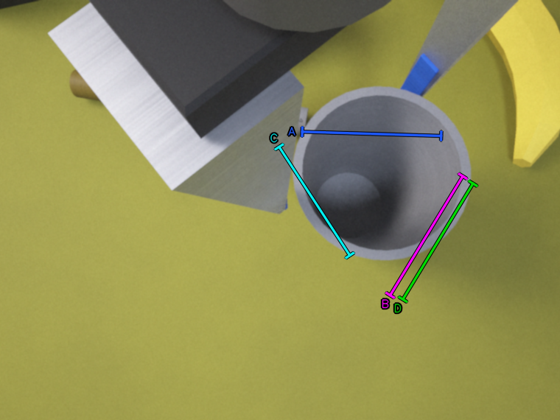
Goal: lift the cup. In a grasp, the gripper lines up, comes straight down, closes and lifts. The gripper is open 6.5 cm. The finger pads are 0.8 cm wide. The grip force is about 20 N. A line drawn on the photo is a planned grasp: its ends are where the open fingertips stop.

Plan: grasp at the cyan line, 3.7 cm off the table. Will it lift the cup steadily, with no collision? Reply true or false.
false
